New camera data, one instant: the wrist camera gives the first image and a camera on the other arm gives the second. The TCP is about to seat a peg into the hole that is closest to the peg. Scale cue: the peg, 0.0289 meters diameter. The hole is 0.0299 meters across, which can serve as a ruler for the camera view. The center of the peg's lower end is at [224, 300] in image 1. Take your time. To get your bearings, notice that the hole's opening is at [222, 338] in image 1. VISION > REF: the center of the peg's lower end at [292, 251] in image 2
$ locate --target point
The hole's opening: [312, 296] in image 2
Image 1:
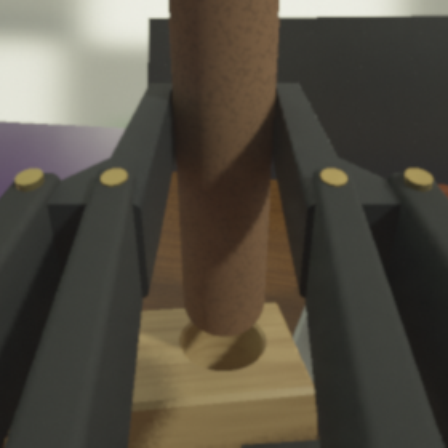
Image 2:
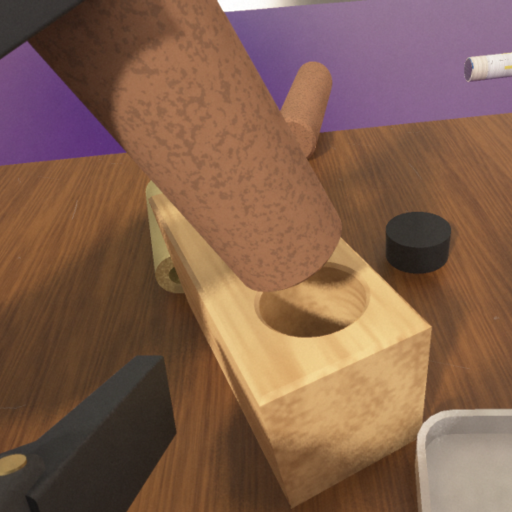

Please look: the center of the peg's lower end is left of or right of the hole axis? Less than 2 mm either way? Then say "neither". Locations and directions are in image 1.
neither
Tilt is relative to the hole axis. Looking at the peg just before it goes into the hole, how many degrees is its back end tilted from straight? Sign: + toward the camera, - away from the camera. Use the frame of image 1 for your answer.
+22°
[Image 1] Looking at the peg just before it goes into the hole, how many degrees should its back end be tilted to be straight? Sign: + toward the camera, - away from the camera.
-22°
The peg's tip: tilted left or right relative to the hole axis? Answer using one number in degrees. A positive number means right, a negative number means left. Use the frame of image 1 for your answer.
1
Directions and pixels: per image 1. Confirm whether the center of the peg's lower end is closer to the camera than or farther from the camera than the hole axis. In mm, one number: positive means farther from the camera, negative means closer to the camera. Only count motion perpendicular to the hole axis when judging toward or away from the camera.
-3.5
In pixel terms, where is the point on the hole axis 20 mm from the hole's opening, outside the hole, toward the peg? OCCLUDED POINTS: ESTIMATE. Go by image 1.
[223, 284]
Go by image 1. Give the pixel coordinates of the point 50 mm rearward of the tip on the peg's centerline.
[224, 187]
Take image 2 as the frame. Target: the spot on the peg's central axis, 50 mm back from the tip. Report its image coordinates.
[150, 52]
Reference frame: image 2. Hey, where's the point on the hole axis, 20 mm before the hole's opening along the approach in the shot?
[303, 234]
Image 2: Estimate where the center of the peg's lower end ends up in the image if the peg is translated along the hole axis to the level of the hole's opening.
[300, 299]
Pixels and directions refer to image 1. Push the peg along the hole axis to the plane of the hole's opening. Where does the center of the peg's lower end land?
[223, 345]
